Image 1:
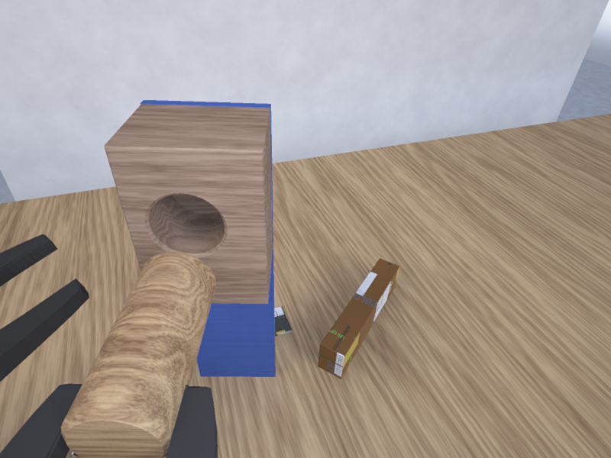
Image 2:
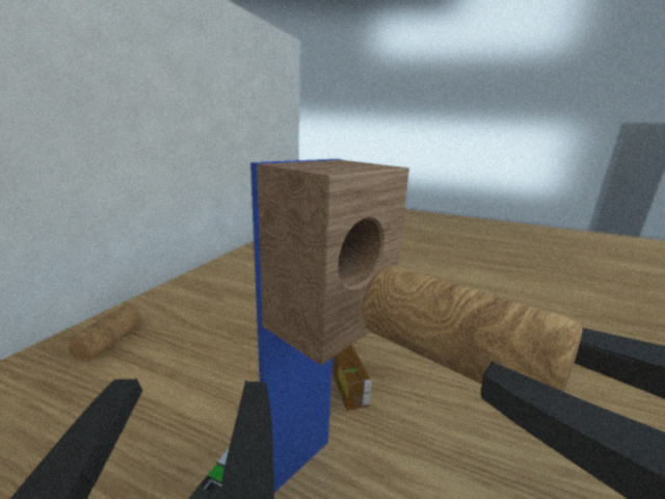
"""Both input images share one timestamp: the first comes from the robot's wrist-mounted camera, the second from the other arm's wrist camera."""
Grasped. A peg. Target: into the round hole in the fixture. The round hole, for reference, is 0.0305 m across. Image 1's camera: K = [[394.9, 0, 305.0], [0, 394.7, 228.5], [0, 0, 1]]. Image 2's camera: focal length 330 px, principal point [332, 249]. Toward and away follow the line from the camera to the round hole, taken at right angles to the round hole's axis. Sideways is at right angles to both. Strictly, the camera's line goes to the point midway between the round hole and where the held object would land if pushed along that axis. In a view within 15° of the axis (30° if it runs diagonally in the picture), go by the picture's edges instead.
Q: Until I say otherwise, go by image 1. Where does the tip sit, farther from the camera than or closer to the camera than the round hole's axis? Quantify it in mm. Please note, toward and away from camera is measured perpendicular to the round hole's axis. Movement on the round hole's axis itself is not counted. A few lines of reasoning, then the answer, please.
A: Image 1: tip at [180, 277], round hole at [186, 227]
Image 2: tip at [380, 297], round hole at [363, 254]
Let g be the gap along the axis, d the offset away from image 1's camera, and s the offset to the right in image 1
s ≈ 4.3 mm
In image 1 it looks 19.8 mm out along the axis: 0.64 g + 0.77 d - 0.02 s = 19.8
In image 2 it looks 15.3 mm across the axis (down is positive): 1.0 d - 0.04 s = 15.3
Solving: g = 12.5 mm, d = 15.5 mm
So: Farther, 15.5 mm
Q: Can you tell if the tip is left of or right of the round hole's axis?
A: Right
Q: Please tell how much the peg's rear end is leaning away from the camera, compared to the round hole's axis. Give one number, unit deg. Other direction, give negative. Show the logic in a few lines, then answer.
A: If it were straight, the peg would be seen about 47° from end-on
It's seen about 45° from end-on
Its rear end leans 47 - 45 = 2° closer to the camera, so its tip points farther from the camera
So: -2
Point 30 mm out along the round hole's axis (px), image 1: [167, 279]
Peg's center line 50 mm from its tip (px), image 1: [138, 387]
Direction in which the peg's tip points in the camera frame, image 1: [0.00, -0.57, 0.82]
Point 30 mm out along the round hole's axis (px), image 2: [425, 275]
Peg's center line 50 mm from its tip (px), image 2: [506, 345]
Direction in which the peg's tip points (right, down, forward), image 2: [-0.73, -0.22, 0.65]
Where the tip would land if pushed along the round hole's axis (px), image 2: [357, 288]
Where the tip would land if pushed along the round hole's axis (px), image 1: [187, 256]
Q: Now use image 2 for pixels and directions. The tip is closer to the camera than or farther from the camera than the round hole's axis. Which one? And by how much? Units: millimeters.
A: Farther, 5.8 mm
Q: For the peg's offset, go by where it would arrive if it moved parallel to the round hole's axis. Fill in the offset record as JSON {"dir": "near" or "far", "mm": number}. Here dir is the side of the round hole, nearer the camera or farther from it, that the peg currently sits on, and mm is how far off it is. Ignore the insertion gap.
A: {"dir": "far", "mm": 5.8}
